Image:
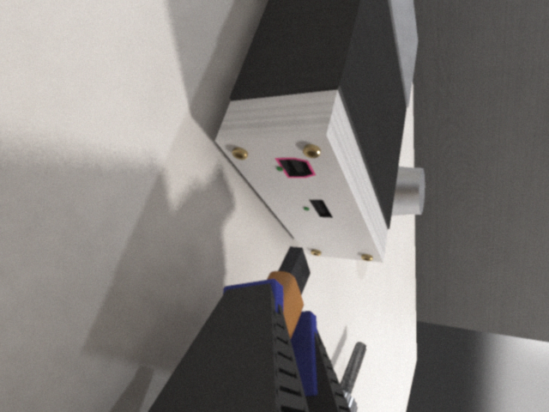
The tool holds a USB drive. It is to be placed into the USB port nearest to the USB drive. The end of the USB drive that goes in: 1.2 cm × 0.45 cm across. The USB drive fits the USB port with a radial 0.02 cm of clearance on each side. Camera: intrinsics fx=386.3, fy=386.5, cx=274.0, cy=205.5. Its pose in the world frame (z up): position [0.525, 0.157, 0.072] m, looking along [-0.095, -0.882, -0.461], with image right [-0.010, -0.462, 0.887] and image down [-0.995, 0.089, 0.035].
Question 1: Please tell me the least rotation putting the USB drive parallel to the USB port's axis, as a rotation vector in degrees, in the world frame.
[0, 0, 21]
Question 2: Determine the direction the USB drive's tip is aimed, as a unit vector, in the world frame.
[0.56, -0.83, 0.00]
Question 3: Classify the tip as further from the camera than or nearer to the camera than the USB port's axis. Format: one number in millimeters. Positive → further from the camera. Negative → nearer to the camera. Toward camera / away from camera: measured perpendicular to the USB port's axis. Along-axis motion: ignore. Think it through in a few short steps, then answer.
Tip at (300, 259), USB port at (321, 208)
Gap along the axis ≈ 17.8 mm
Pushed straight in, it lands at (312, 210)
Its miss has a component of 4.0 px further from the camera
Scale that way ≈ 1.3 px/mm
Offset = 4.0 / 1.3 = 3.1 mm
So: 3.1
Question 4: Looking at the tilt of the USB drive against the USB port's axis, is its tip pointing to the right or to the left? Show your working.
Tip at (300, 259)
10 mm back along its center line: (289, 283)
If it were straight, that would be at (293, 289)
The difference has a component of 4.7 px to the left
At about 3.28 px/mm, that's 4.7 / 3.28 = 1.4 mm
Its back end leans asin(1.4 / 10) = 8° that way, so its tip points to the right
So: right
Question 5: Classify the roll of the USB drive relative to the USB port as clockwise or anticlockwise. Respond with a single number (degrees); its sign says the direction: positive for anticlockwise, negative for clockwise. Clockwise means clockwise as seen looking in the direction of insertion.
0
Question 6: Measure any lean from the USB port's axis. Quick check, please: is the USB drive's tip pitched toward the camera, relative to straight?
No
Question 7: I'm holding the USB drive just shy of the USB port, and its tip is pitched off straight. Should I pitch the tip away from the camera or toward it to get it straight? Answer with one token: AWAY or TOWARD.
TOWARD
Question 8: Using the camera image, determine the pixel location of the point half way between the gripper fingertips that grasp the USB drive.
(274, 302)
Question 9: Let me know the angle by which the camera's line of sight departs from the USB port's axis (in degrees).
64
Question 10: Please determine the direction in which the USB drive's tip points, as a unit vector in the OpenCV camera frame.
[0.37, -0.64, 0.68]
